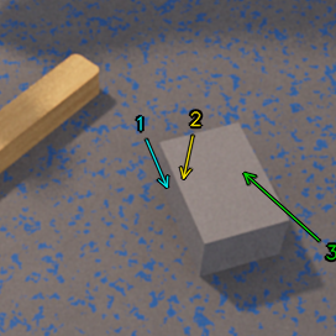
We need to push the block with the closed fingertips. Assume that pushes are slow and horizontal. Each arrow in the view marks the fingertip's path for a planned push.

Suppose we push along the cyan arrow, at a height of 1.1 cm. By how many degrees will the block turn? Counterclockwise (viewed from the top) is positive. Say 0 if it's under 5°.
13
